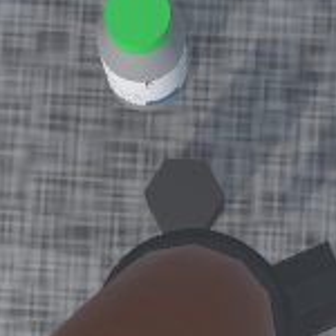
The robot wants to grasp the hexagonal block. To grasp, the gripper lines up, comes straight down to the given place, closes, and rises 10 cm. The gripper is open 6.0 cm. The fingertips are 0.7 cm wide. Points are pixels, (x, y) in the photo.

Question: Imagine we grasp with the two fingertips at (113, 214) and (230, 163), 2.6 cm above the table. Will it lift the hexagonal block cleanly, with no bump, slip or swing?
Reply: Yes
